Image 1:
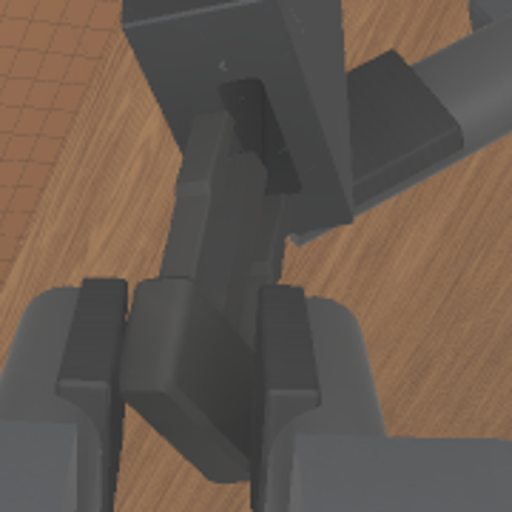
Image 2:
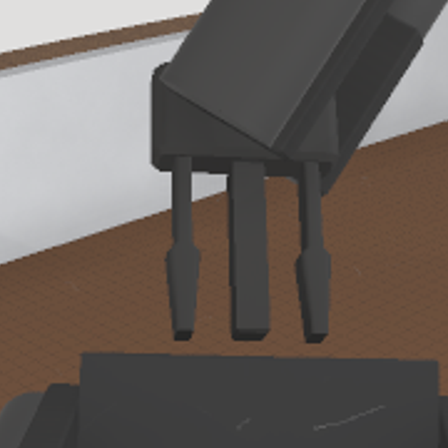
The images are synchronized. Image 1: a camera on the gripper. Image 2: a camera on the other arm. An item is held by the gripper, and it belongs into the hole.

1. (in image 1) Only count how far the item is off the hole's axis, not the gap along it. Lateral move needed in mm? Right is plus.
2.4 mm
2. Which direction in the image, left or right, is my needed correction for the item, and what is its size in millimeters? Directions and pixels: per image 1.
Right, 2.4 mm
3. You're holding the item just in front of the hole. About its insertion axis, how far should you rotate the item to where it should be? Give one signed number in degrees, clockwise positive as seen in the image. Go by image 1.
+8.9°
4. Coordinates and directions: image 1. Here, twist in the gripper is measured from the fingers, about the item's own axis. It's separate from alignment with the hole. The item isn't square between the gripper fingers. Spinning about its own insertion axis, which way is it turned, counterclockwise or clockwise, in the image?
counterclockwise
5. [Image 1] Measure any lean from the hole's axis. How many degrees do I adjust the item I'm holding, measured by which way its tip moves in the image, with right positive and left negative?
-8.4°
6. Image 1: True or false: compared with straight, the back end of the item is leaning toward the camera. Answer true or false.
false
